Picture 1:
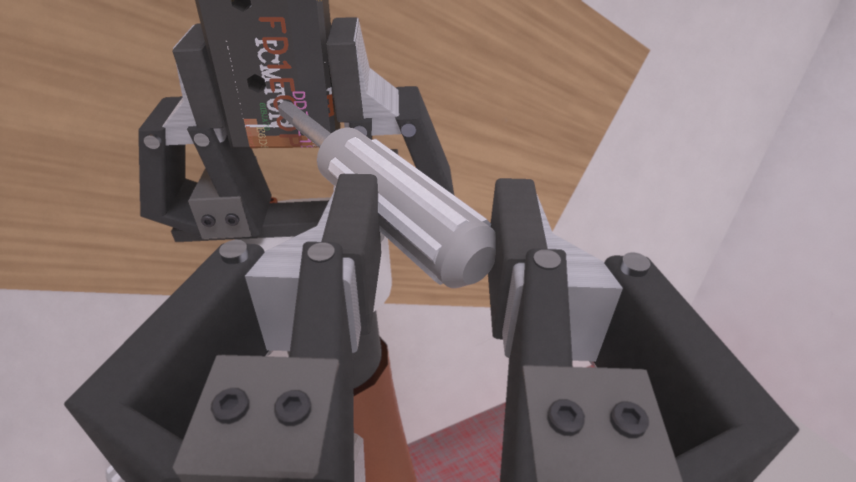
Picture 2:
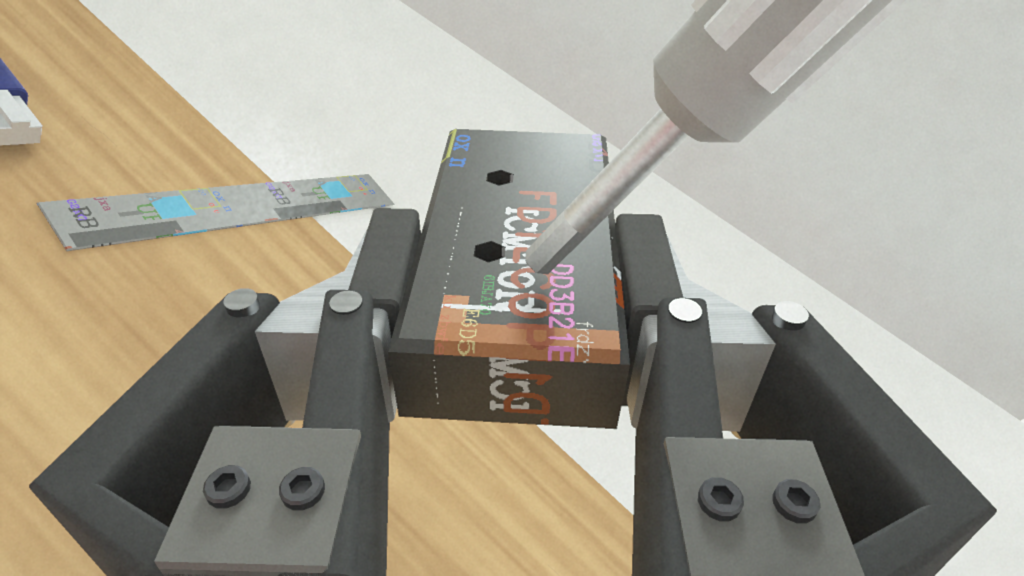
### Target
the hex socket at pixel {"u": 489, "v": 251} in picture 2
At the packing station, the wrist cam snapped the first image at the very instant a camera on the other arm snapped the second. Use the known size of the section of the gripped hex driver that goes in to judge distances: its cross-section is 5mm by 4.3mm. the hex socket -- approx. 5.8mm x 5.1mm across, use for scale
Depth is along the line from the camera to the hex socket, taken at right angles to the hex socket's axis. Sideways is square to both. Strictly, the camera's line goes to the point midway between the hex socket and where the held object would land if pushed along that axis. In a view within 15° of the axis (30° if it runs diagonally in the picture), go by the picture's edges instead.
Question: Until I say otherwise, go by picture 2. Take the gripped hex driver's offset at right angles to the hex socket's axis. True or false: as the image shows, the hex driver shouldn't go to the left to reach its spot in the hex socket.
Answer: False

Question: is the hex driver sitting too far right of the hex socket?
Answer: yes

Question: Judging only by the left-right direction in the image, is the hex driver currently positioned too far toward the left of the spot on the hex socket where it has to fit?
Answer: No

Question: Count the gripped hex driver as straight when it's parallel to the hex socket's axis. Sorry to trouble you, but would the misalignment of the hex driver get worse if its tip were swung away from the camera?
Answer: Yes

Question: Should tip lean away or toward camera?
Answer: toward

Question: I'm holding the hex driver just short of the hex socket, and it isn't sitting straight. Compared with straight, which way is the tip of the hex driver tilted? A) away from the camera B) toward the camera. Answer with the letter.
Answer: A

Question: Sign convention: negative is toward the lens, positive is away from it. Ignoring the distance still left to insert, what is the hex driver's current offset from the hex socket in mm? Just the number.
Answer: -6.6

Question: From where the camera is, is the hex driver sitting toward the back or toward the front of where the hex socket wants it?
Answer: front

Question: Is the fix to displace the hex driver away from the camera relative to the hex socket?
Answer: Yes

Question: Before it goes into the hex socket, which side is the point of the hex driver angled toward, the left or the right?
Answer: It's angled toward the left.

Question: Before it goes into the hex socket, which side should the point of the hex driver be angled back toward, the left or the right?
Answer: It should be angled back toward the right.

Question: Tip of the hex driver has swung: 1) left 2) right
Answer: 1
